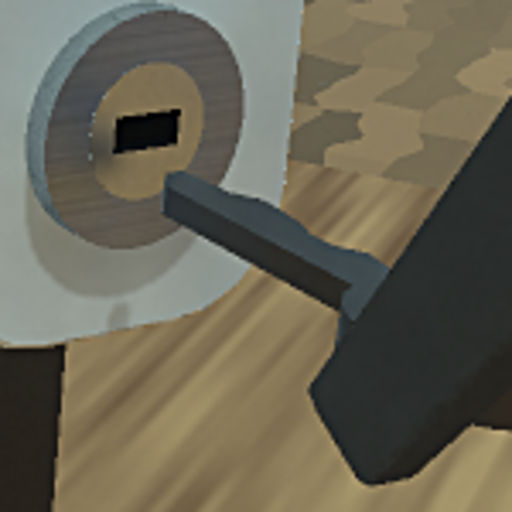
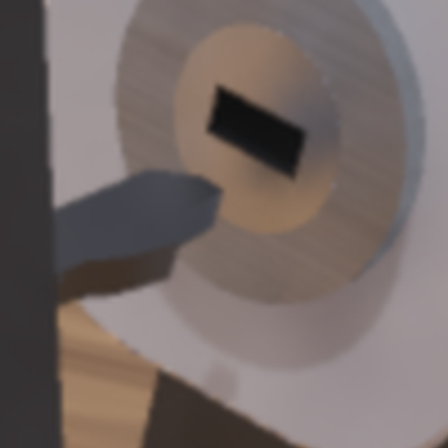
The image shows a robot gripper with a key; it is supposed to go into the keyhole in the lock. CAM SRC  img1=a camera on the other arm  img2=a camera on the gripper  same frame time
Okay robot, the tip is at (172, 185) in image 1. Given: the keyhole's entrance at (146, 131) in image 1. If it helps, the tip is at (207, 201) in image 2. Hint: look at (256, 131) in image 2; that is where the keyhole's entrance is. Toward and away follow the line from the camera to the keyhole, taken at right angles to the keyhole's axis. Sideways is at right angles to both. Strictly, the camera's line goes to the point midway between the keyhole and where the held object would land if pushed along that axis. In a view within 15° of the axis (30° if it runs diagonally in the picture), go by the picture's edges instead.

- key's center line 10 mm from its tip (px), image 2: (116, 243)

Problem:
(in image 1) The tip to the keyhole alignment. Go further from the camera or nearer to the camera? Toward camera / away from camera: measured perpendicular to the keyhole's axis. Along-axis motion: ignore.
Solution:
nearer

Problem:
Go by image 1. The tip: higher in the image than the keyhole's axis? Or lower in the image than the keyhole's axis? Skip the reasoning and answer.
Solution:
lower

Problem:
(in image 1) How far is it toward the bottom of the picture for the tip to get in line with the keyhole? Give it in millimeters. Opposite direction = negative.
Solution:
-3
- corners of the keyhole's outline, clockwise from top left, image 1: (115, 117), (180, 108), (176, 144), (112, 154)
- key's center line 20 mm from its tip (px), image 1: (334, 271)
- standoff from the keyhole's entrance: 4 mm
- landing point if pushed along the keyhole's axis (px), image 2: (240, 183)
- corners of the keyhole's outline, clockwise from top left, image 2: (217, 81), (308, 131), (295, 181), (205, 132)
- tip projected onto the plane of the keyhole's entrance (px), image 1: (141, 170)
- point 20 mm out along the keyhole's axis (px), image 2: (80, 218)

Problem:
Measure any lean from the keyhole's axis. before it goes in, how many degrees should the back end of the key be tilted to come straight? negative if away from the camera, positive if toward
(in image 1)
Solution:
-2°

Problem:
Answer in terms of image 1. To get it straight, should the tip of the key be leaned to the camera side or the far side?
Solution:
Lean it 2° to the camera side.

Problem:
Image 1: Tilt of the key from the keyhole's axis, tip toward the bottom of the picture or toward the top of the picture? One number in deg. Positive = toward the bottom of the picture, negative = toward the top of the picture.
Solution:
-1

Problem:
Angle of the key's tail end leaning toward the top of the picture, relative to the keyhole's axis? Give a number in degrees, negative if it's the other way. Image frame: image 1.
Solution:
-1
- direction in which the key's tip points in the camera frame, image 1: [-0.44, -0.26, 0.86]
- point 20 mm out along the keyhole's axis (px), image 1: (311, 208)

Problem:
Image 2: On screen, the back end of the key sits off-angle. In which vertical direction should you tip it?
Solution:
Down

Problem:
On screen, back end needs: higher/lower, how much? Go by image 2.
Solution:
Lower, 2°

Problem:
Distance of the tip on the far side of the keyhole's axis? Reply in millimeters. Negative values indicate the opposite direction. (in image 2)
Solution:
3
